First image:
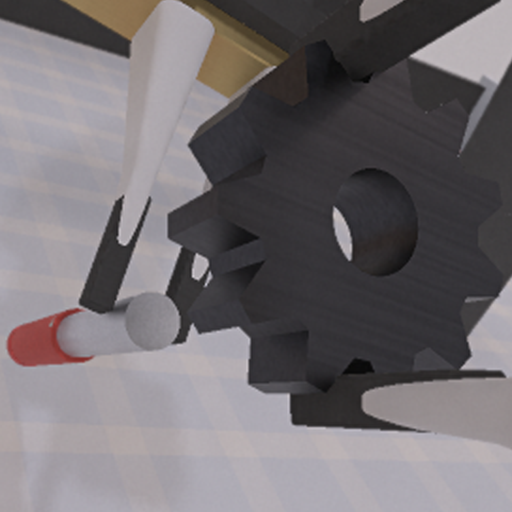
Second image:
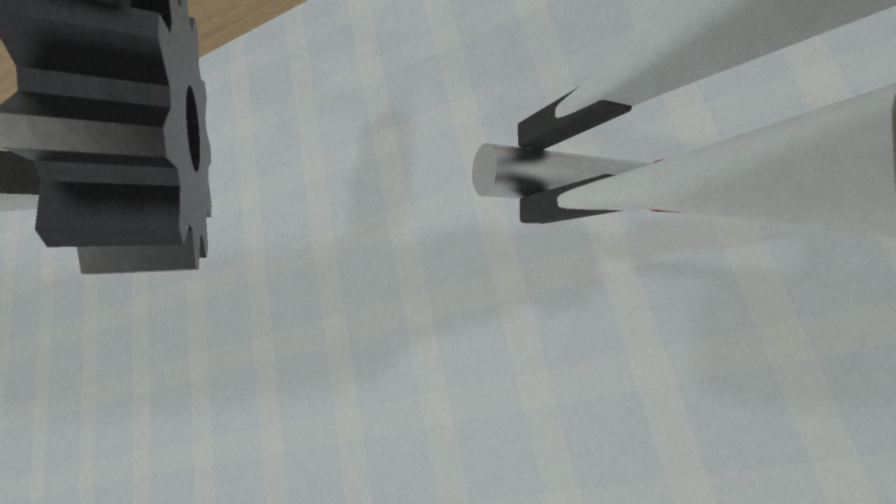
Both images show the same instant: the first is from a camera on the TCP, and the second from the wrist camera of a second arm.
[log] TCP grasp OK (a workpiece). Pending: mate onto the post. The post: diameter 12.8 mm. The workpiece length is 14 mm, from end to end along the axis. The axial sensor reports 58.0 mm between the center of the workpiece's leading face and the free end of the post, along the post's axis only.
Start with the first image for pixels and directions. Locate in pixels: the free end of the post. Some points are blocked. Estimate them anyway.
(152, 321)
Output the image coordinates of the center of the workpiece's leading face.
(313, 243)
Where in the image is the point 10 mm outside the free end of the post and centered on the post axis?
(170, 317)
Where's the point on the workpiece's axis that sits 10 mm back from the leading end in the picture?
(359, 228)
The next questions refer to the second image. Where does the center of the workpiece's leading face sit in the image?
(193, 129)
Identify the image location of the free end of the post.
(483, 169)
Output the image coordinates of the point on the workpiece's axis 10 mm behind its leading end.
(115, 122)
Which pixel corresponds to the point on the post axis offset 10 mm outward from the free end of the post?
(445, 166)
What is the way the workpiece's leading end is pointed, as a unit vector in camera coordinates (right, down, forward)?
[0.89, -0.03, 0.45]
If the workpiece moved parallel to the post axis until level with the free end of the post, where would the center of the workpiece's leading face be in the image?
(499, 161)
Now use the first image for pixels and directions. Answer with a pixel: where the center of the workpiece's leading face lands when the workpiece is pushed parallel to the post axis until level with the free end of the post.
(163, 288)
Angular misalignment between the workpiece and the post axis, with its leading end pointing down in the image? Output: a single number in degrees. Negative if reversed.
1
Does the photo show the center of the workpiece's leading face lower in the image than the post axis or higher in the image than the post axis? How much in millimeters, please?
6.3 mm higher
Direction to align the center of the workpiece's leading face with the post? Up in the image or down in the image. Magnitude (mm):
6.3 mm down
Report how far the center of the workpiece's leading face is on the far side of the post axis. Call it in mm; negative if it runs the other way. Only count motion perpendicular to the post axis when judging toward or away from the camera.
4.2
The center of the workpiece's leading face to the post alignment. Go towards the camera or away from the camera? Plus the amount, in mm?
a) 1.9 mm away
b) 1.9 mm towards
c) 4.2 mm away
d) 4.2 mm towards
d
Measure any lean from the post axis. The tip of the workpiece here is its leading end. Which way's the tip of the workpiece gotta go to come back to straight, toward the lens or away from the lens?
Away
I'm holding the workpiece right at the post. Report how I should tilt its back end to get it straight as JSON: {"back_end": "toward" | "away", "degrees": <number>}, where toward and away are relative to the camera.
{"back_end": "toward", "degrees": 3}
